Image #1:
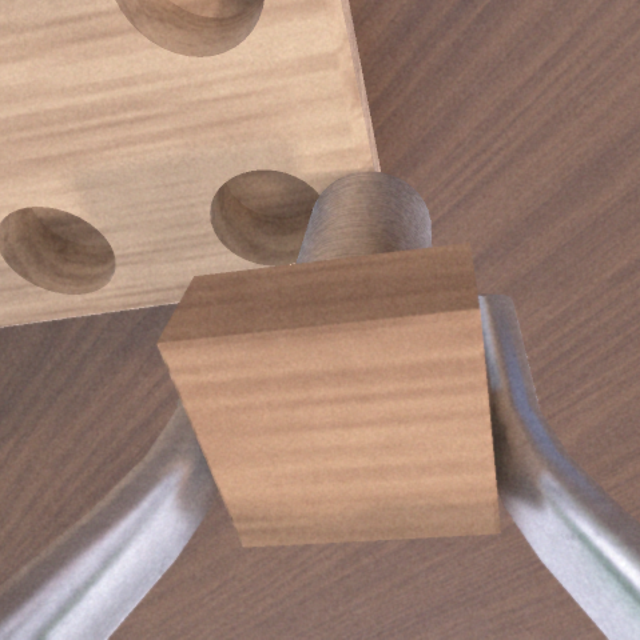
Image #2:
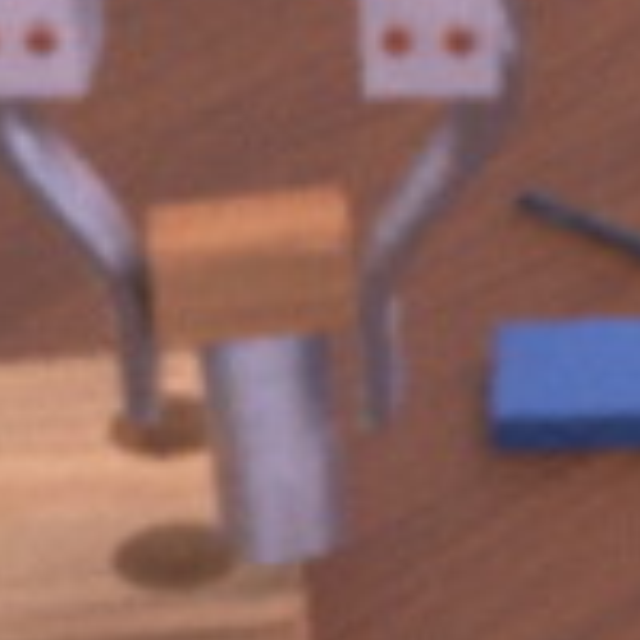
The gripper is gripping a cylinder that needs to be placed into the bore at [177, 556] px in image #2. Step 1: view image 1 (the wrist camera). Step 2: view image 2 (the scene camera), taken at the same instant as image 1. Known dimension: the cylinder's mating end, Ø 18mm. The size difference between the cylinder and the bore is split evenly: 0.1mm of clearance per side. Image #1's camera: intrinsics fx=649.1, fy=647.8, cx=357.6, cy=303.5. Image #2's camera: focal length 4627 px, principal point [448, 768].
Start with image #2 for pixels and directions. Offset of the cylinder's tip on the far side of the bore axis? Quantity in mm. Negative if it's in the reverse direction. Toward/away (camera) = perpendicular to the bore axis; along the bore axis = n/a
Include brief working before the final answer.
Image #2: tip at [286, 545], bore at [177, 556]
Image #1: tip at [370, 225], bore at [270, 220]
Let g be the gap along the axis, d the offset away from image #2's camera, and s the offset to the right in image #2
s ≈ 15.2 mm
In image #2 it looks 0.1 mm out along the axis: 0.84 g + 0.54 d - 0.01 s = 0.1
In image #1 it looks -2.0 mm out along the axis: 0.61 g - 0.73 d - 0.32 s = -2.0
Solving: g = 1.8 mm, d = -2.4 mm
Answer: -2.4
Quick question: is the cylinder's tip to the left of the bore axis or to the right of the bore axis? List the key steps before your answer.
Tip at [286, 545], bore at [177, 556]
Gap along the axis ≈ 1.8 mm
Pushed straight in, it lands at [287, 556]
Its miss has a component of 109.6 px right
Scale that way ≈ 7.2 px/mm
Offset = 109.6 / 7.2 = 15.2 mm
Answer: Right
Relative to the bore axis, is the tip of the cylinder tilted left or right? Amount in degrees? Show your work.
Tip at [286, 545]
30 mm back along its center line: [261, 340]
If it were straight, that would be at [270, 358]
The difference has a component of 7.5 px left
At about 7.39 px/mm, that's 7.5 / 7.39 = 1.0 mm
Its rear end leans asin(1.0 / 30) = 2° that way, so its tip points right
Answer: Right, 2°
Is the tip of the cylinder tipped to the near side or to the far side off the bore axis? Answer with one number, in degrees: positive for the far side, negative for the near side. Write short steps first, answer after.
If it were straight, the cylinder would be seen about 58° from end-on
It's seen about 69° from end-on
Its rear end leans 69 - 58 = 11° to the far side, so its tip points to the near side
Answer: -11
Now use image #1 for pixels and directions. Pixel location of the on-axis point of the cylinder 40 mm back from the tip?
[348, 402]
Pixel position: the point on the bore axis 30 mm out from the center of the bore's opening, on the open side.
[245, 371]
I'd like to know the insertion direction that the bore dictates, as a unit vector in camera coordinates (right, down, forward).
[0.00, -0.70, 0.72]
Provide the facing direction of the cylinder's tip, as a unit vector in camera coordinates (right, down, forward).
[0.07, -0.54, 0.84]
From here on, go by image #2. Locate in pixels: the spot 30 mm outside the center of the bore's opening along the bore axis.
[158, 370]
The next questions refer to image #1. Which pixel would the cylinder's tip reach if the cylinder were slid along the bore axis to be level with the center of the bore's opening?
[370, 217]
